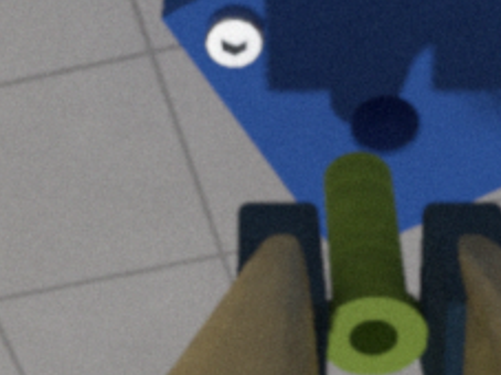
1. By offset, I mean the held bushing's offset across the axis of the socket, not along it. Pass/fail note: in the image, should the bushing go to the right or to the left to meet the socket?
To the right
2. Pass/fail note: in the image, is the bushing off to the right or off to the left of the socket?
Off to the left
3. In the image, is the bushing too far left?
Yes
